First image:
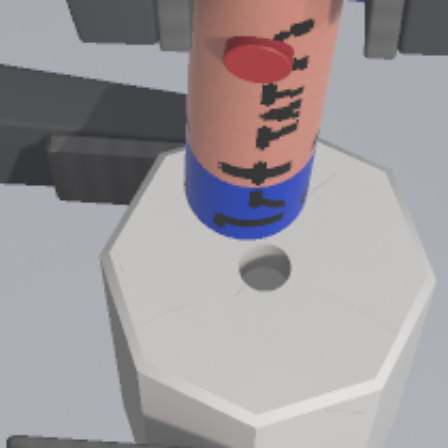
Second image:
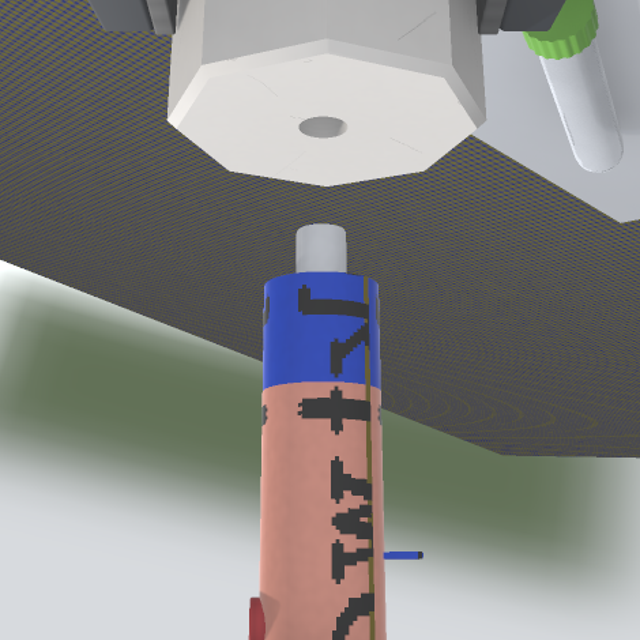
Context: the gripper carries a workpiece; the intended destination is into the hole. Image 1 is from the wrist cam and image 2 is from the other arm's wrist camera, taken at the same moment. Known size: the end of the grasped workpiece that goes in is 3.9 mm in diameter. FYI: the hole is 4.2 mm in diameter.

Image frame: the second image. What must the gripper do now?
Tilt the workpiece's rear end 2° towards the camera, pivoting on its tip. Shift the workpiece 2 mm away from the camera. Then push it straight in.
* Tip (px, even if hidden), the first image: (242, 211)
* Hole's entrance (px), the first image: (264, 267)
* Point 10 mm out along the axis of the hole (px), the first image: (268, 212)
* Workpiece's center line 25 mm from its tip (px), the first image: (263, 27)
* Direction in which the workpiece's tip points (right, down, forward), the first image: [-0.07, 0.37, 0.93]
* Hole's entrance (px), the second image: (323, 127)
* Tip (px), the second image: (321, 231)
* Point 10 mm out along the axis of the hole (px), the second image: (323, 239)
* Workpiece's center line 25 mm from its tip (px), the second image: (322, 567)
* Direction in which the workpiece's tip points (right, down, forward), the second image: [0.00, -0.94, 0.35]
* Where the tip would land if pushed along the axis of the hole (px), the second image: (321, 117)
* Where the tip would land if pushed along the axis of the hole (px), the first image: (241, 267)
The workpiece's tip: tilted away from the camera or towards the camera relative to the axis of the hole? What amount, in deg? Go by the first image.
0°
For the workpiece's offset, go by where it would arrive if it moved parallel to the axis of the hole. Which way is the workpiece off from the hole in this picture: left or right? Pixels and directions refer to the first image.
left
